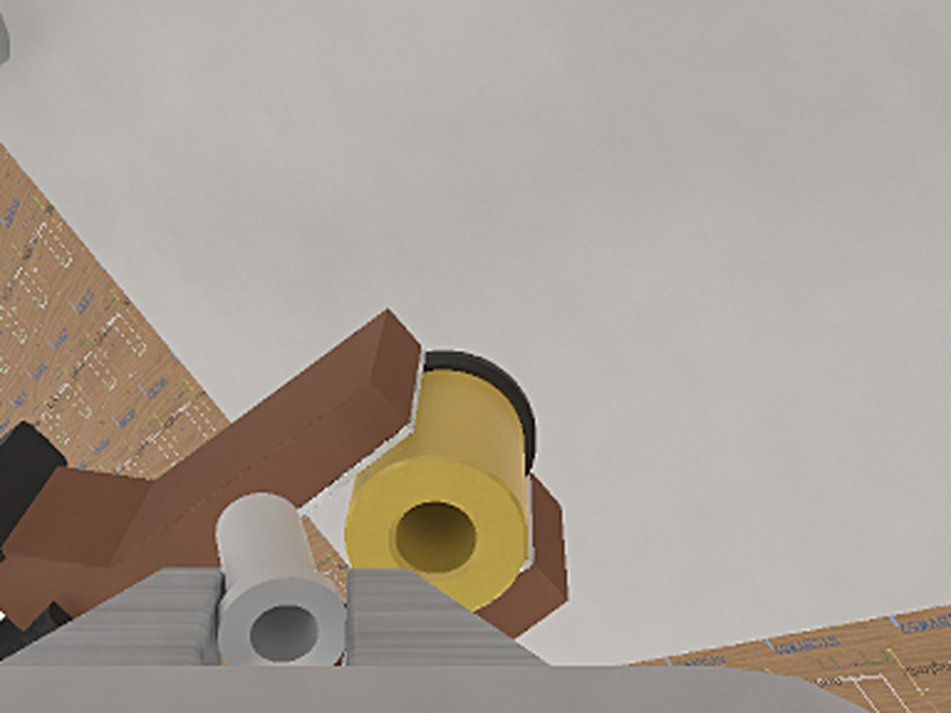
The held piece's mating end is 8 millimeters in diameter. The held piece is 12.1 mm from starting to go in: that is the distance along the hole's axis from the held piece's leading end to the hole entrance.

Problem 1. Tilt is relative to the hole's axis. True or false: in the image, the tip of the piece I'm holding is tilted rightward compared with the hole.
False
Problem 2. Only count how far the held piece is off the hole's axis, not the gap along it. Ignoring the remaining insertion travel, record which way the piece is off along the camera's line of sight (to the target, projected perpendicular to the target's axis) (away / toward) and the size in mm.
Toward, 3.8 mm
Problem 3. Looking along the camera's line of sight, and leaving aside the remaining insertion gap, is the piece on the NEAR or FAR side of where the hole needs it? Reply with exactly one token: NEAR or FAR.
NEAR
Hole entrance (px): (435, 541)
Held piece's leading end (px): (259, 531)
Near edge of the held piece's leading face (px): (265, 493)
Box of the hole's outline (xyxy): [394, 504, 476, 576]
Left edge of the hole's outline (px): (395, 532)
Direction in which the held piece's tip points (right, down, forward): [-0.18, -0.54, 0.82]
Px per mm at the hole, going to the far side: 8.7
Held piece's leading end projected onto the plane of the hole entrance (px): (278, 474)
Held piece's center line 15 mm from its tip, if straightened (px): (230, 617)
